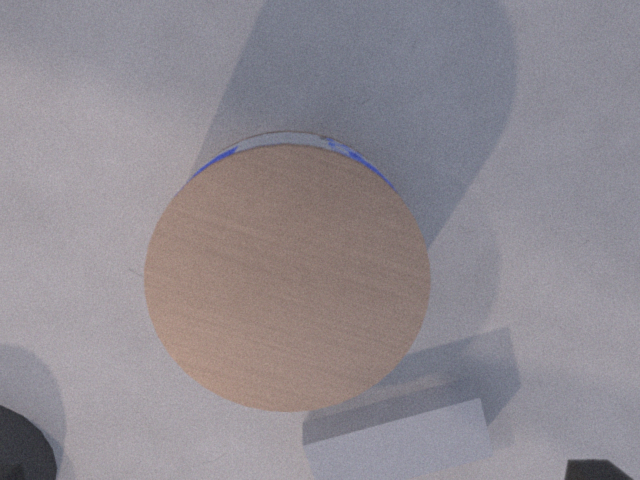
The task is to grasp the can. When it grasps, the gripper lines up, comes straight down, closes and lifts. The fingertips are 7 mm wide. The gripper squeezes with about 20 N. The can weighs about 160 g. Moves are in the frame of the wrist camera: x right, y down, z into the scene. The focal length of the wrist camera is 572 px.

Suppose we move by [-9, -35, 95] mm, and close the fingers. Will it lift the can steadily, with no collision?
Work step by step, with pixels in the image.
Open fingertips: [141, 258] and [420, 260]
Their height above the table: 8 mm
Way in: clear.
The fingers overlap it by 27 mm from their tips.
Width at the pads: 84 mm
Once gripped, the pads press on it head-on.
Weight: about 160 g
Center of mass: [289, 268], 1 mm horizontally from the middle of where it's gripped
The pads can hold that.
Answer: Yes

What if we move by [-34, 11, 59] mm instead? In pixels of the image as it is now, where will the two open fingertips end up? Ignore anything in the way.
[11, 428] and [355, 426]

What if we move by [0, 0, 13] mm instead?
[58, 449] and [538, 446]

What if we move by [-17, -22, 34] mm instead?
[26, 322] and [430, 323]

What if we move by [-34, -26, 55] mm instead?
[3, 296] and [354, 297]
